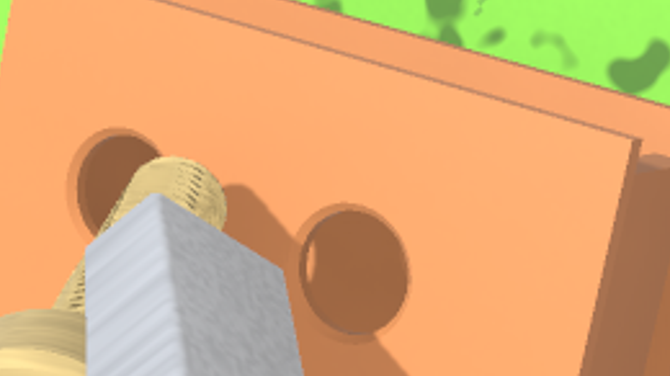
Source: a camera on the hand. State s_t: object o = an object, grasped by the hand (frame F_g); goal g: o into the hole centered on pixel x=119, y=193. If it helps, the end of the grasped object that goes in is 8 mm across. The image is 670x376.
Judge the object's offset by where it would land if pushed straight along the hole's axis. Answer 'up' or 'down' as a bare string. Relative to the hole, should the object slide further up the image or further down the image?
up
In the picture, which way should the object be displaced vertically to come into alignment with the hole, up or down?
Up
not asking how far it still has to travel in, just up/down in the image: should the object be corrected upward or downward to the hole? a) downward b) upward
b
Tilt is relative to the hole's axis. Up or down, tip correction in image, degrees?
Down 15.3°
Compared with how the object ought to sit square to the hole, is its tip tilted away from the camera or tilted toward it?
Away from the camera
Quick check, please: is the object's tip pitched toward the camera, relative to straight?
No
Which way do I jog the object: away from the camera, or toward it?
away
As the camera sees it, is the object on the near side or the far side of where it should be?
the near side
